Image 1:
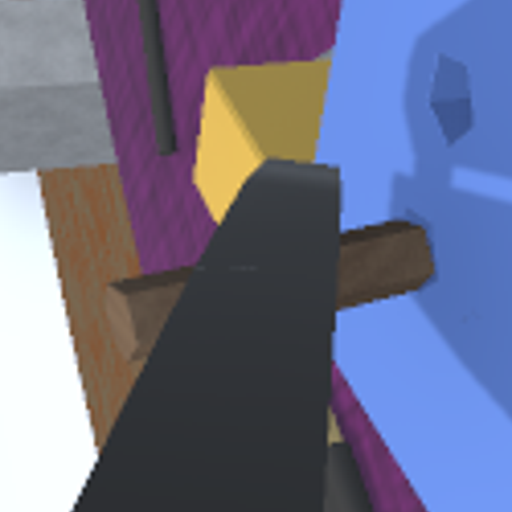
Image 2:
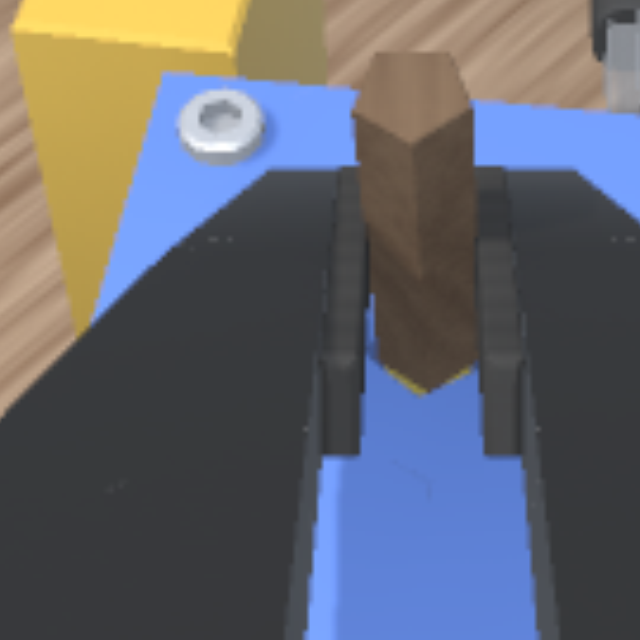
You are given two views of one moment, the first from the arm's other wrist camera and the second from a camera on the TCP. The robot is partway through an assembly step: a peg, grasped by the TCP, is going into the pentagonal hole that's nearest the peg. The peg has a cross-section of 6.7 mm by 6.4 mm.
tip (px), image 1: (414, 253)
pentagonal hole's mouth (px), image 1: (416, 250)
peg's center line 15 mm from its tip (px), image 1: (264, 289)
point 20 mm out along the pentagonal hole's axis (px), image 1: (205, 281)
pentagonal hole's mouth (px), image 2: (426, 343)
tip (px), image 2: (429, 346)
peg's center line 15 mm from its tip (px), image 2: (420, 221)
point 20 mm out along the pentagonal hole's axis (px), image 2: (427, 148)
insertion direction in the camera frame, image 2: [0.00, 0.69, 0.72]
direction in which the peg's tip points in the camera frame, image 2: [0.04, 0.62, 0.78]
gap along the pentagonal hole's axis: 0.4 mm
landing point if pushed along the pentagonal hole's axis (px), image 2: (429, 350)
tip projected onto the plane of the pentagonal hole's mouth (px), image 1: (419, 252)

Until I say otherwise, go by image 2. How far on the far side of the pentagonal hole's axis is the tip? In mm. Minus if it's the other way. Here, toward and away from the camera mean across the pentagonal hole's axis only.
-0.6

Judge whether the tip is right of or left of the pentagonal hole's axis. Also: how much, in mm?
right, 0.2 mm

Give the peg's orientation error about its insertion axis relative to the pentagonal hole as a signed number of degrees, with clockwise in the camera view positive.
-7°

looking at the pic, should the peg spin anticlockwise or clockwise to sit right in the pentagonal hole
clockwise

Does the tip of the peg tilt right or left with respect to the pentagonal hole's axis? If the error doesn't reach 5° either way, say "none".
none

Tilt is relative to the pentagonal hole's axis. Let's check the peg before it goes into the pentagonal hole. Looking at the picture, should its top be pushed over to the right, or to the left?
Right

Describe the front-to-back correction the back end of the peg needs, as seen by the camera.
Leaning away from the camera

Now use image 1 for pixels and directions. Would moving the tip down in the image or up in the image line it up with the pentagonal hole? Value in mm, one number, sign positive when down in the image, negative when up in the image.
-0.2

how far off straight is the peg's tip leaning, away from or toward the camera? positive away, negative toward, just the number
+3°
